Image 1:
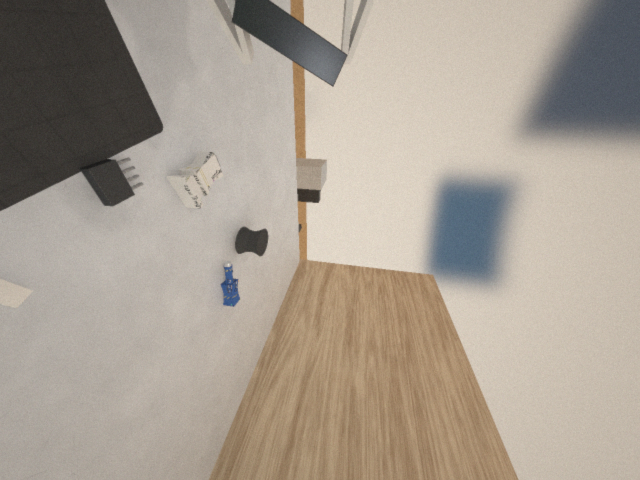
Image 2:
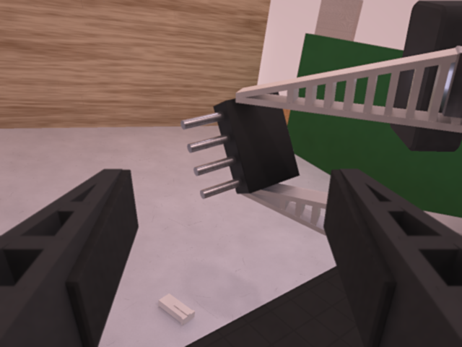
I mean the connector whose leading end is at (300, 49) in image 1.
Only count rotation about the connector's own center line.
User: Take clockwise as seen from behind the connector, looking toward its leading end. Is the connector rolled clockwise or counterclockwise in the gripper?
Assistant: Clockwise
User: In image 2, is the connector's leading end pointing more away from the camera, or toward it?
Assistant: Toward
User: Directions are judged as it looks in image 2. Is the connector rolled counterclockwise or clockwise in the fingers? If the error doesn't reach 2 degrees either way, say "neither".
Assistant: Counterclockwise
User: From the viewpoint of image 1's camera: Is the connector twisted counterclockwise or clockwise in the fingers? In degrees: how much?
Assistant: Clockwise, 27 degrees
